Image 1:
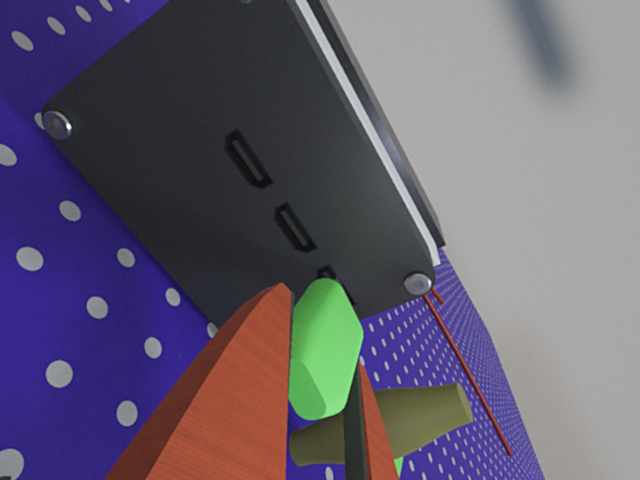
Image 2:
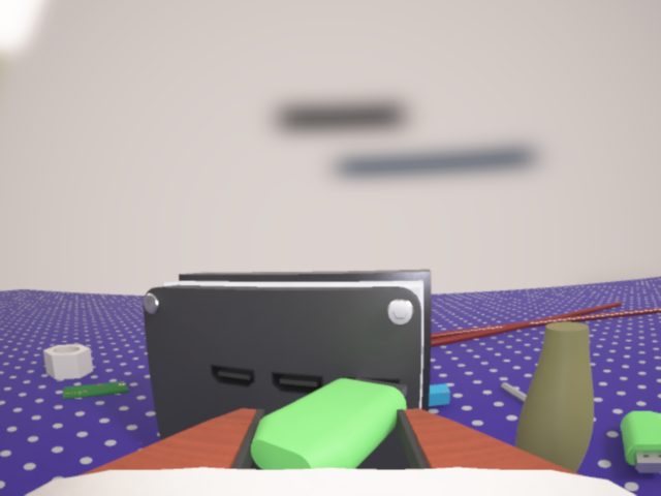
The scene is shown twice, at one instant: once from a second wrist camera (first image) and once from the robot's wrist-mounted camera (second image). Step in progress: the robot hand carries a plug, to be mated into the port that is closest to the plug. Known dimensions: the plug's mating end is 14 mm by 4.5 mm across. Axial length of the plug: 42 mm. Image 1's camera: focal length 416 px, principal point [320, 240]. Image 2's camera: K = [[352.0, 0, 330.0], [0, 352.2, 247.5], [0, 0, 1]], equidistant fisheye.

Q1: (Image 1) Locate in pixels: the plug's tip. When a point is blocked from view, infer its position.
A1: [341, 300]

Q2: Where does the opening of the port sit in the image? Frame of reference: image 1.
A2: [334, 288]

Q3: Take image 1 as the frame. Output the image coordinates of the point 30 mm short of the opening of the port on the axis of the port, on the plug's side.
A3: [323, 371]

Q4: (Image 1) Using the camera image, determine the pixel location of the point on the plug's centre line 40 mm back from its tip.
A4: [304, 382]

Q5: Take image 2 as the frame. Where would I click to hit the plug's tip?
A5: [381, 389]

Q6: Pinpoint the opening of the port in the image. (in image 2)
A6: [371, 388]

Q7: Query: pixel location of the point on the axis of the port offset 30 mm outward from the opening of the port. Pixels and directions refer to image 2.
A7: [348, 443]

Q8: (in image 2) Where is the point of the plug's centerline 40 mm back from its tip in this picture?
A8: [287, 456]

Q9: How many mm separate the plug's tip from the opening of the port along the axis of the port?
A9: 2.1 mm

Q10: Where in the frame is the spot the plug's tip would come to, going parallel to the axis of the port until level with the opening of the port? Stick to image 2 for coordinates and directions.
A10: [382, 386]

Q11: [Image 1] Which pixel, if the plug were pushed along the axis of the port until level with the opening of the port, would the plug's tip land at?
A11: [341, 295]

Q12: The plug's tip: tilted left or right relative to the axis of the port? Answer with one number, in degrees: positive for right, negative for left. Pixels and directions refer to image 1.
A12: +8

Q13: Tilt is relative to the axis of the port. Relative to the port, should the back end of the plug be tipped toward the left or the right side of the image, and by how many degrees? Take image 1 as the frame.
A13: Toward the right side, 8 degrees

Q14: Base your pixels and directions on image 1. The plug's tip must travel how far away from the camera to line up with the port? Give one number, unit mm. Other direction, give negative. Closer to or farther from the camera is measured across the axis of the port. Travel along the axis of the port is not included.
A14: -2.1

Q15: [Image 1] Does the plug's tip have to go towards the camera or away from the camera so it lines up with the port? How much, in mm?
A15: Towards, 2.1 mm

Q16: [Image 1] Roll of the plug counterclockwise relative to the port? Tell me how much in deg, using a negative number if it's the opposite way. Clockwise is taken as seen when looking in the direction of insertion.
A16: -2

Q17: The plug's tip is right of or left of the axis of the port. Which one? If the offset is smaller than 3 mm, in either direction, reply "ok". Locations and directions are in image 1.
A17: ok

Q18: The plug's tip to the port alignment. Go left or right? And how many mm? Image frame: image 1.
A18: Left, 2.3 mm

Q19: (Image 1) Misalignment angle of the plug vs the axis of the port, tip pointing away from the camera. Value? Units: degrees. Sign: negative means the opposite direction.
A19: +15
